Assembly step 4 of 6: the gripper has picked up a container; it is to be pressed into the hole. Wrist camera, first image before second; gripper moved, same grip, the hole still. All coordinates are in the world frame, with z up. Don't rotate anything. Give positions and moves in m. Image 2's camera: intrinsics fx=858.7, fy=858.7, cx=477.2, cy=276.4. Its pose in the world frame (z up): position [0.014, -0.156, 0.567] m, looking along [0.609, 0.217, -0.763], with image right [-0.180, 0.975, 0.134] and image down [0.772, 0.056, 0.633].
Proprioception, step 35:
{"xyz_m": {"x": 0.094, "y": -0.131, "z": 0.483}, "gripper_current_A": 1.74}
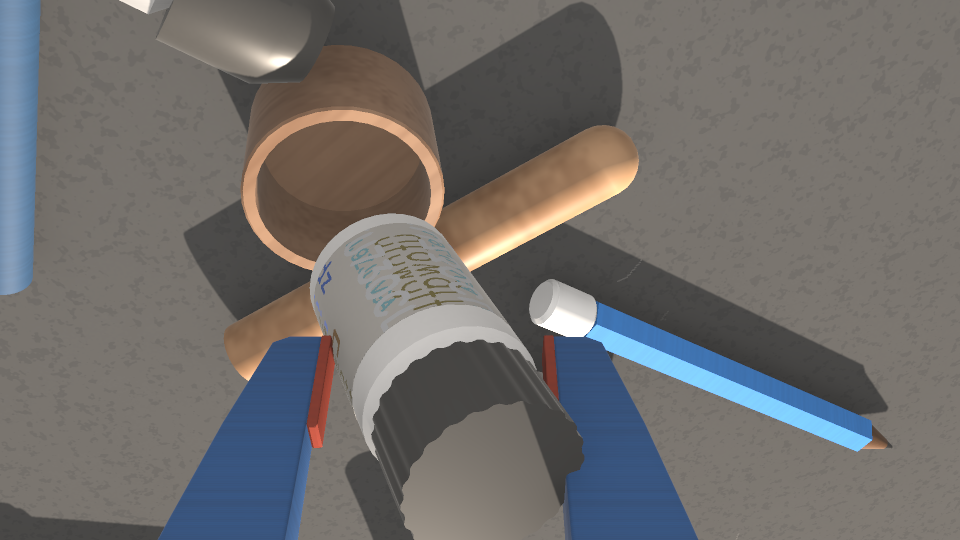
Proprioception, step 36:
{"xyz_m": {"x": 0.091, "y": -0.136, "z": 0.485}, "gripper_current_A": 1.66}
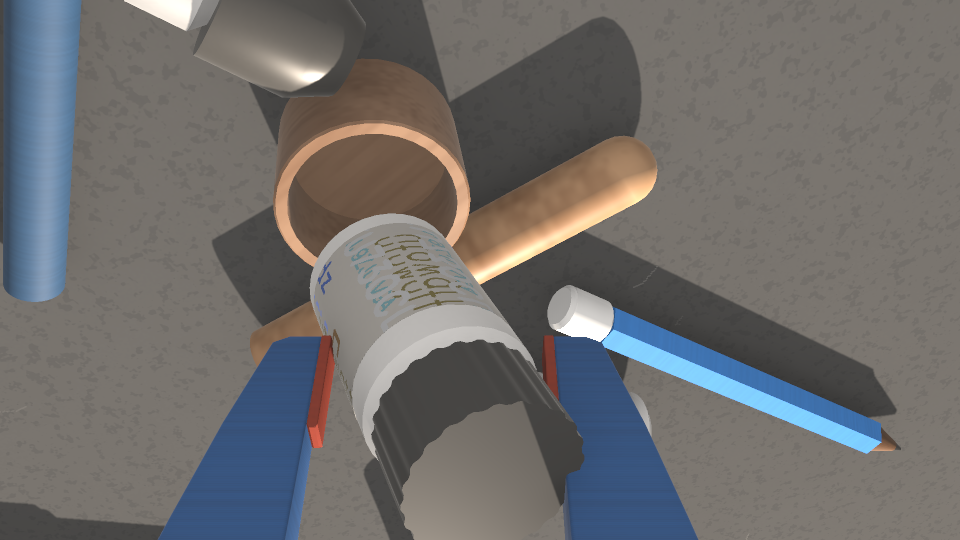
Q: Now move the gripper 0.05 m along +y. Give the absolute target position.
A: {"x": 0.091, "y": -0.086, "z": 0.485}
